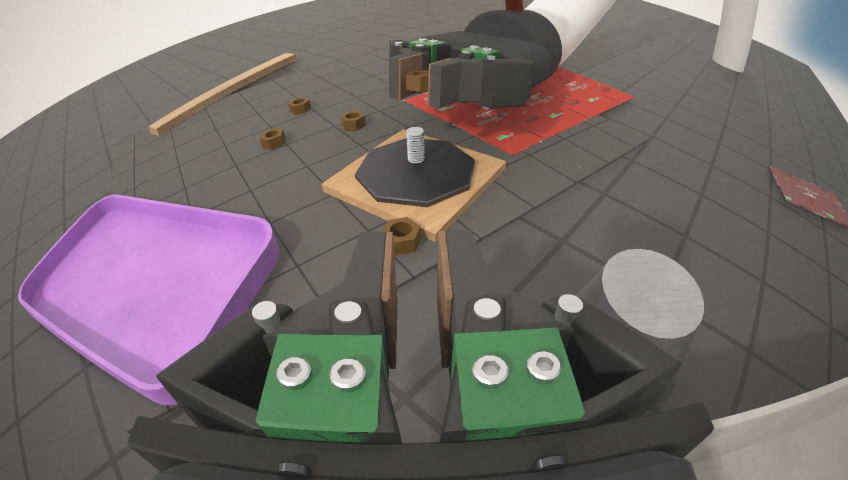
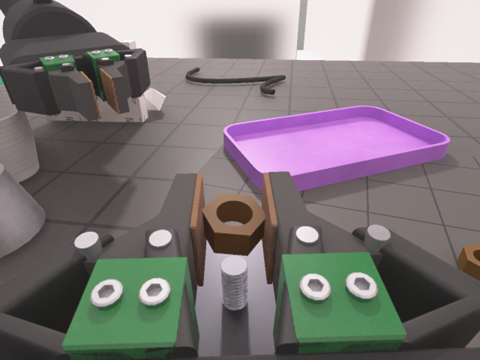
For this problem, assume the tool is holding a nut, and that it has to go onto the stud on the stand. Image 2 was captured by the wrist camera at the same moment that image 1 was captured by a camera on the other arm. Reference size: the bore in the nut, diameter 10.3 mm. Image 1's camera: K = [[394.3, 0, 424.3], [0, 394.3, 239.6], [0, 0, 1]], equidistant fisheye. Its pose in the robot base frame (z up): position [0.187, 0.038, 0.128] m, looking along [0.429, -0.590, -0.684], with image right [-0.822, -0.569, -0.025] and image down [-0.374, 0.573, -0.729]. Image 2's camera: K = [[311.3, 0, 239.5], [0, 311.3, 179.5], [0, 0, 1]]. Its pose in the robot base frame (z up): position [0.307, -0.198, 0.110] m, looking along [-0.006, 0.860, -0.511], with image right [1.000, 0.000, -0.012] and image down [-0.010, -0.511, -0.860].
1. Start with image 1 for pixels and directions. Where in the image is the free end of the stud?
(415, 130)
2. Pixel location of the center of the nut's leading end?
(422, 88)
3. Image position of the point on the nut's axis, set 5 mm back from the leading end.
(422, 79)
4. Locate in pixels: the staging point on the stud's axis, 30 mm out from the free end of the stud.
(412, 79)
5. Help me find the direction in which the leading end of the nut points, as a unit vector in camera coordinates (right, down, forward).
[0.03, 0.82, 0.58]
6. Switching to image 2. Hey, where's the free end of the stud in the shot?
(234, 265)
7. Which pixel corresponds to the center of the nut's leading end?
(232, 233)
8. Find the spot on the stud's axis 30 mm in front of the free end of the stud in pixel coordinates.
(231, 194)
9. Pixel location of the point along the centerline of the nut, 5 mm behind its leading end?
(233, 221)
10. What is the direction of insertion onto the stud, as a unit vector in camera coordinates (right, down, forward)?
[0.01, 0.86, 0.51]
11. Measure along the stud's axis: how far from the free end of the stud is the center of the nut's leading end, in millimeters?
22.1 mm
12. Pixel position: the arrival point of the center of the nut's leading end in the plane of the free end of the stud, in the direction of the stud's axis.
(234, 285)
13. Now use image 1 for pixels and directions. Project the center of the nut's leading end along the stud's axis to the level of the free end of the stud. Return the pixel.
(423, 124)
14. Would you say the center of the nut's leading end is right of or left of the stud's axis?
right
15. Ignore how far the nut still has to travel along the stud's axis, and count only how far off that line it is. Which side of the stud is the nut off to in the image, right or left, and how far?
Right, 5.0 mm
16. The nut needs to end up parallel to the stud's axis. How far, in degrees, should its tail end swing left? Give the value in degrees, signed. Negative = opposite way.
0
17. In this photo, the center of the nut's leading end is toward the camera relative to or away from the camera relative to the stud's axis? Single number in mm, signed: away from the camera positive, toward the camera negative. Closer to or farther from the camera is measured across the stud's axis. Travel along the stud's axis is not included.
7.3
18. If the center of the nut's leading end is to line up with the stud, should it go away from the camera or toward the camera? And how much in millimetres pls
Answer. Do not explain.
toward, 7.3 mm
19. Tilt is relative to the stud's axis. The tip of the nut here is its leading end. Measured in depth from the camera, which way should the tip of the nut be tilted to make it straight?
Away from the camera
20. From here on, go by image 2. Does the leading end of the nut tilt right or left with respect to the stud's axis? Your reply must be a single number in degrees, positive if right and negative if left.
-4
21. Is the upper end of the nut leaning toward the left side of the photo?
No
